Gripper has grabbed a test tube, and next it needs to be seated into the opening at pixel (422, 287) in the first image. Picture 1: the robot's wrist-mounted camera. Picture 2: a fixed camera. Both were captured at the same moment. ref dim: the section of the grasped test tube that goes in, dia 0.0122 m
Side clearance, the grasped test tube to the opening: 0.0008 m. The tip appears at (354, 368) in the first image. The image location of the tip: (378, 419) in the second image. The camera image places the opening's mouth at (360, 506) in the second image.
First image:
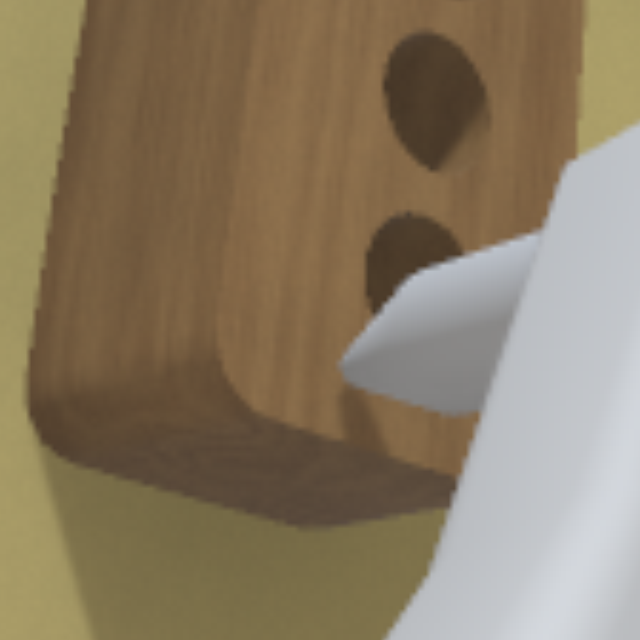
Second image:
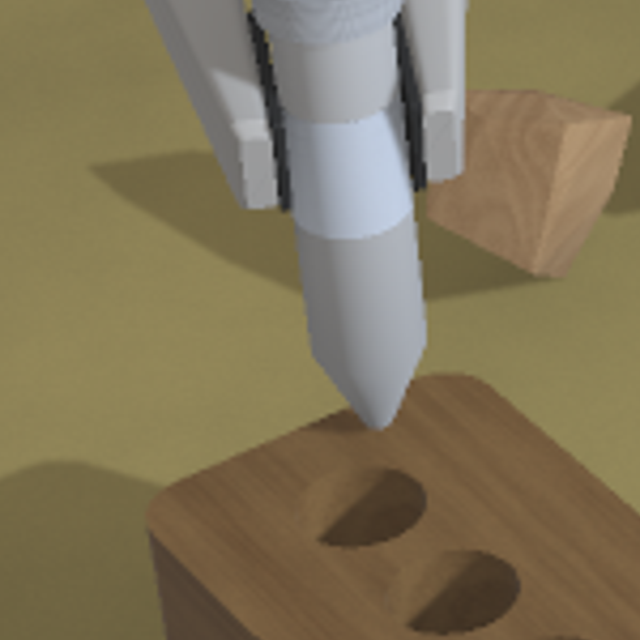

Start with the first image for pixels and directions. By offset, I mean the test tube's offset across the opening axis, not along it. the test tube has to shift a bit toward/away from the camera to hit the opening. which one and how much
away, 12 mm
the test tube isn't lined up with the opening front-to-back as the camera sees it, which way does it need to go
back, away from the camera
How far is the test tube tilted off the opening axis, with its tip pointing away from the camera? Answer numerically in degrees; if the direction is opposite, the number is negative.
-2
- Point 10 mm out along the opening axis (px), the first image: (501, 265)
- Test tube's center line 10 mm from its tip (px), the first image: (437, 344)
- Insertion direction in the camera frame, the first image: [-0.78, 0.20, 0.59]
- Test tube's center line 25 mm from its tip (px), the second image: (356, 237)
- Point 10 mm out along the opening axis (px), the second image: (350, 432)
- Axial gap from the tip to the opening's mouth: 2 mm
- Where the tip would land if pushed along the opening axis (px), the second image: (379, 431)
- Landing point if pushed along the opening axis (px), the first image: (342, 371)
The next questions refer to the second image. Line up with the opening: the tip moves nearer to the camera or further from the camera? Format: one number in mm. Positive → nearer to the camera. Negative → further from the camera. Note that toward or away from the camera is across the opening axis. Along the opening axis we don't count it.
13
